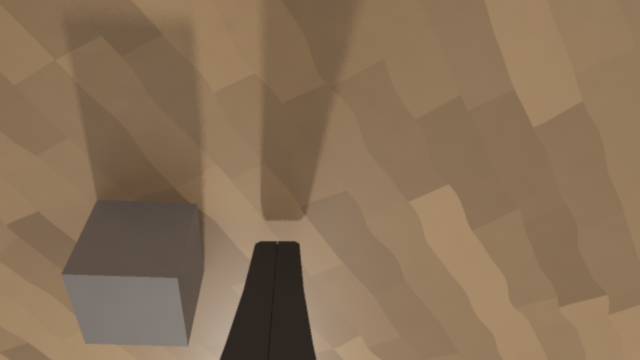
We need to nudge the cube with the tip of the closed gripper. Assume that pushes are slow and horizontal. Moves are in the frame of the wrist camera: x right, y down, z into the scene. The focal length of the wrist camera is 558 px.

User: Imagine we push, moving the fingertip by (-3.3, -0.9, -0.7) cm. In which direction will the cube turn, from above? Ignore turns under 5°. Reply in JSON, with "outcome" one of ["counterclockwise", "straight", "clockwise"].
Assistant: {"outcome": "counterclockwise"}
